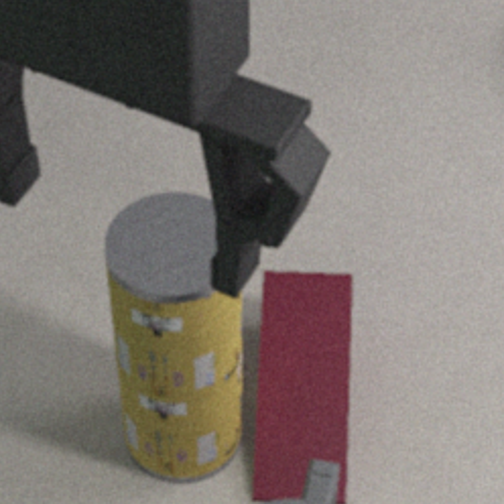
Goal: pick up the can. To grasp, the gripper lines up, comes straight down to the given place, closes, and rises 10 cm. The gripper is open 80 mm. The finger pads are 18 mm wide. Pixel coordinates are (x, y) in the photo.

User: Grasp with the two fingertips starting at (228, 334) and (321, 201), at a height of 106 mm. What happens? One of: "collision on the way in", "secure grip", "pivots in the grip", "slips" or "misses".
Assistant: collision on the way in
